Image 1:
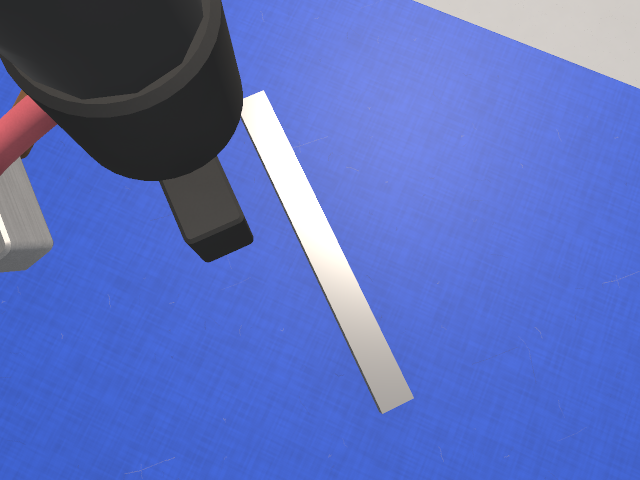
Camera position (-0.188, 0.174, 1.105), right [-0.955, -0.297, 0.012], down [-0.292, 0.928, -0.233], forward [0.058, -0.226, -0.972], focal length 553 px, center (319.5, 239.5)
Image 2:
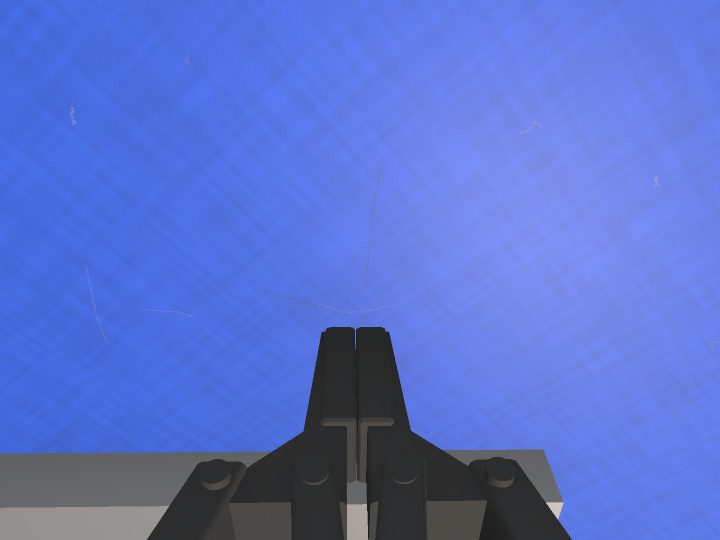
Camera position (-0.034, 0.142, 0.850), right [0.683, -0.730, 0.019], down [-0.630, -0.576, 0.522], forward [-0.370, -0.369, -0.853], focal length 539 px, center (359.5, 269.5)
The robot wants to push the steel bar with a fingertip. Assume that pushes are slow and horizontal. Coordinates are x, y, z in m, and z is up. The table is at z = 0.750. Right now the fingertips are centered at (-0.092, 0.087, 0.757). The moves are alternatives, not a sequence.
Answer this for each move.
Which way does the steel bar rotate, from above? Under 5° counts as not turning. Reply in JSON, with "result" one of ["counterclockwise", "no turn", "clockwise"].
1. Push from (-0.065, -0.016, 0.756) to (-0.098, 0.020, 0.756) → {"result": "no turn"}
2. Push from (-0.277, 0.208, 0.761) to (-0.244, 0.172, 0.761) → {"result": "no turn"}
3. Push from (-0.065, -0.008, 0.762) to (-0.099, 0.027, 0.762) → {"result": "no turn"}
